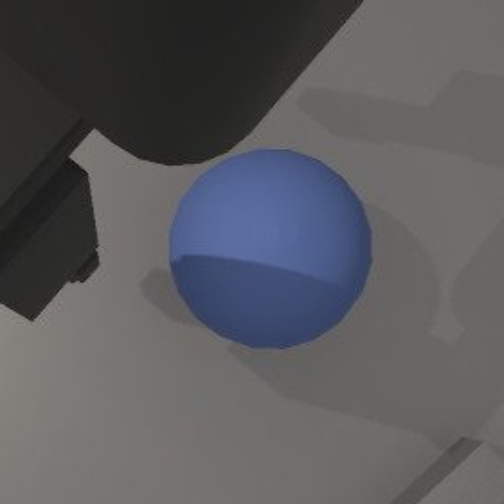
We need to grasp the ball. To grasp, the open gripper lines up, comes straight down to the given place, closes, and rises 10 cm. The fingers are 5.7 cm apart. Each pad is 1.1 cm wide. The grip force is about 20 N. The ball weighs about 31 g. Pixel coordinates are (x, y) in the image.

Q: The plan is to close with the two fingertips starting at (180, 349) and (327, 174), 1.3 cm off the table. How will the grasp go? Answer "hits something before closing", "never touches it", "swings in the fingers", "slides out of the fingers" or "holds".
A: holds
